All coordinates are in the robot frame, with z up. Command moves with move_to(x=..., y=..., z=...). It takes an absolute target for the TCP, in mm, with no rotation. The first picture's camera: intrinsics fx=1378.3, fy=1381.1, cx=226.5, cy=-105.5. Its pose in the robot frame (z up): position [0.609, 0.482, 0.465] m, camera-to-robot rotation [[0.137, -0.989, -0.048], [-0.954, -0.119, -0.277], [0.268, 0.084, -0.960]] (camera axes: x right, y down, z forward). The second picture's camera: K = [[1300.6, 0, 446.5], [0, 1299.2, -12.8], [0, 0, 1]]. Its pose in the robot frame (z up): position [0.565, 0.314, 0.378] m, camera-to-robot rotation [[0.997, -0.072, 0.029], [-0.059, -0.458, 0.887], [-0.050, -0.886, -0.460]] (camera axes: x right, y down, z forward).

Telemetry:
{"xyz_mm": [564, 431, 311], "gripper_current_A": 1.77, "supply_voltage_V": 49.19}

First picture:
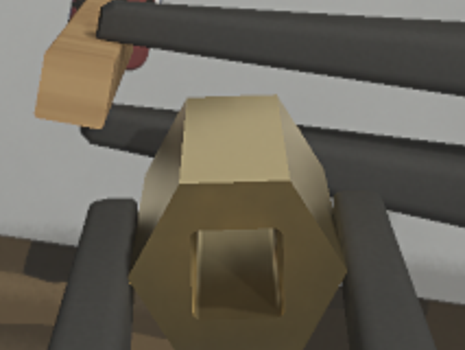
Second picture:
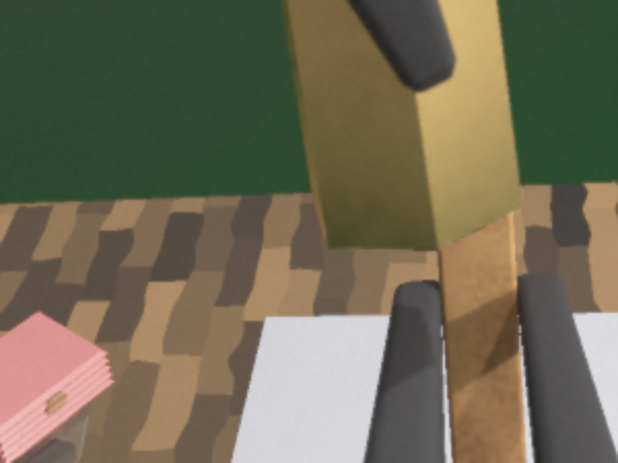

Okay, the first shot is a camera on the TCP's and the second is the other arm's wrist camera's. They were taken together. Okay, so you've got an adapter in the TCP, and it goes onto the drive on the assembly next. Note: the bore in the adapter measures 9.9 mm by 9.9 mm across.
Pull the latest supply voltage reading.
49.19 V
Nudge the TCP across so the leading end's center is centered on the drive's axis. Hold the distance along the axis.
move_to(x=571, y=453, z=305)
